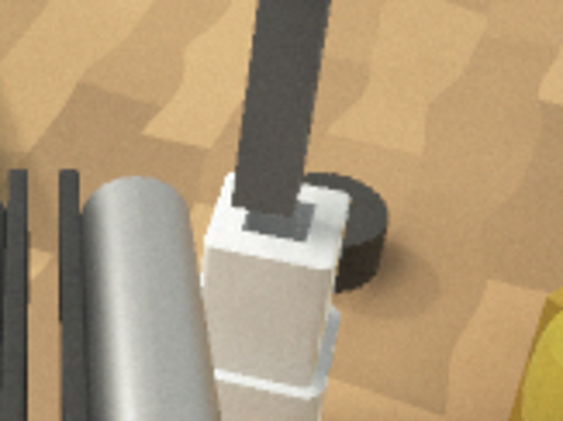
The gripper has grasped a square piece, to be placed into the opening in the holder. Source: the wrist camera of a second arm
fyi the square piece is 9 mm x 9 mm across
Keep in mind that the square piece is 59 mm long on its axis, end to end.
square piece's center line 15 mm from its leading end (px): (279,108)
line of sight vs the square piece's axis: 59 deg
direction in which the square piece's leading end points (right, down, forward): [-0.03, 0.83, 0.55]
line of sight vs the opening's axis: 52 deg
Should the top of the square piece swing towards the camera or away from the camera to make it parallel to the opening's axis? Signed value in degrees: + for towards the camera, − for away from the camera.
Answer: +7
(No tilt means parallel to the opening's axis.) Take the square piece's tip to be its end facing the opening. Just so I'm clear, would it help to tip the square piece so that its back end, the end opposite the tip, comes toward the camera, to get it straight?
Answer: Yes
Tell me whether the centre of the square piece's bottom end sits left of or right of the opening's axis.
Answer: left
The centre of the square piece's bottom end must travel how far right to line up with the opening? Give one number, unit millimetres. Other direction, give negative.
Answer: +2
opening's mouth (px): (279,216)
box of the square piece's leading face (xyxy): [230, 178, 301, 219]
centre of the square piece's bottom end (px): (266,198)
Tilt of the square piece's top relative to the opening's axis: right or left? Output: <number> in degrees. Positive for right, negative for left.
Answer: 0
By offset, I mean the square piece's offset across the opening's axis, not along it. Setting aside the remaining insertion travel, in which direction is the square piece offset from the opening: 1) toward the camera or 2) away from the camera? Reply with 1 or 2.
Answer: 1
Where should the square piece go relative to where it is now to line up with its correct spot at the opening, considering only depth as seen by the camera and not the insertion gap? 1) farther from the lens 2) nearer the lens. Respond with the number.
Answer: 1
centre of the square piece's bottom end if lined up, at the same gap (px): (282,193)
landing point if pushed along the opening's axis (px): (262,221)
